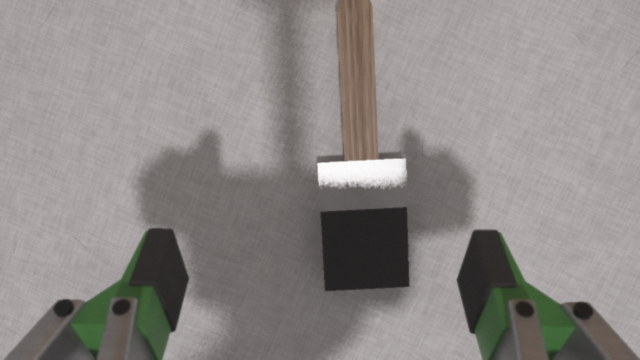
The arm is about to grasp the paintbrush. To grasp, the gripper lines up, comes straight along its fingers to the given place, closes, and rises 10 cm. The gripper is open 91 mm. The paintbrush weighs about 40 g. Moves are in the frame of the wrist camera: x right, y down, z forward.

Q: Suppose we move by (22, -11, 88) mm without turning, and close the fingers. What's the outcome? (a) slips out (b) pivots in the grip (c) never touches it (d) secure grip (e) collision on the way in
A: c

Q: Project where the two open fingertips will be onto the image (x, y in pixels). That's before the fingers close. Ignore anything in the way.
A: (275, 206) and (452, 207)

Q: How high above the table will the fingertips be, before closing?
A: 23 mm
